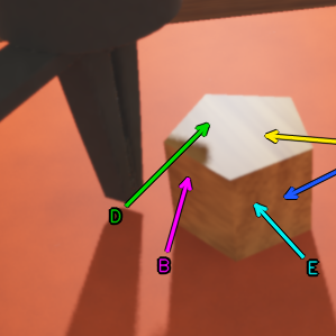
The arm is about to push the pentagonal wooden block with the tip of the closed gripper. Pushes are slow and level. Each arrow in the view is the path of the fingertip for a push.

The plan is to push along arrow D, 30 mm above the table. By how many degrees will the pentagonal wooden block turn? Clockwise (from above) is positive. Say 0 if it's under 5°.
46
